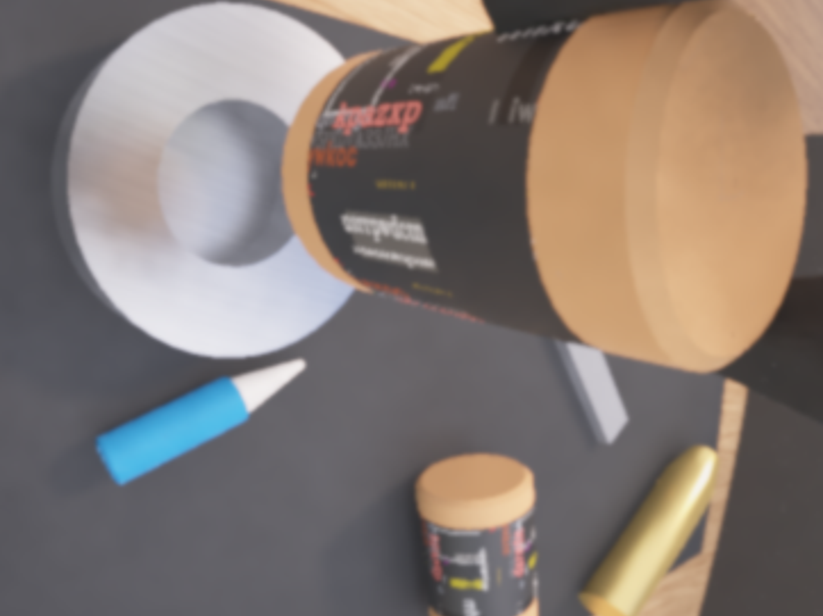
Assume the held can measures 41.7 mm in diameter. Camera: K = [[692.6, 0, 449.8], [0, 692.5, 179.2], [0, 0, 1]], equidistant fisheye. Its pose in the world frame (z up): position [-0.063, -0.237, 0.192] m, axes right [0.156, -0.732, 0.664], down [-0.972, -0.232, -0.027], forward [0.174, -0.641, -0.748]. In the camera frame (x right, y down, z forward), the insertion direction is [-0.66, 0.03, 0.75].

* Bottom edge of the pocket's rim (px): [243, 267]

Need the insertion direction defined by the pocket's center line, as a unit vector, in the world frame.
[0.00, 0.00, -1.00]
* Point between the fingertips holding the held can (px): [572, 170]
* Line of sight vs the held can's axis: 35°
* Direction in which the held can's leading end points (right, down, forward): [-0.65, -0.03, 0.76]

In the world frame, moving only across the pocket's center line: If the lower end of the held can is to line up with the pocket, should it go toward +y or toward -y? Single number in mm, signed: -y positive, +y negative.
1.5
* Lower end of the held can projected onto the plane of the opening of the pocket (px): [232, 181]

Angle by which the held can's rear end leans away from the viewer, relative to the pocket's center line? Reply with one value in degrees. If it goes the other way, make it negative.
-1

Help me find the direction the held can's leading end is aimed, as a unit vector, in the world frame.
[0.06, -0.01, -1.00]

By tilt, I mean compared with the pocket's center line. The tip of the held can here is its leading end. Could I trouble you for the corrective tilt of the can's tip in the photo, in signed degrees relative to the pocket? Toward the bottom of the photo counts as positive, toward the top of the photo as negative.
+3°
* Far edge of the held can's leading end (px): [462, 167]
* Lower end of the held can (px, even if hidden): [382, 172]

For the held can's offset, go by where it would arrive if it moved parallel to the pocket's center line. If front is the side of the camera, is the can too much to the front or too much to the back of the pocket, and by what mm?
Too much to the front, 1.4 mm.
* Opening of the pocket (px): [237, 183]
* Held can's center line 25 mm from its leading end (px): [479, 175]
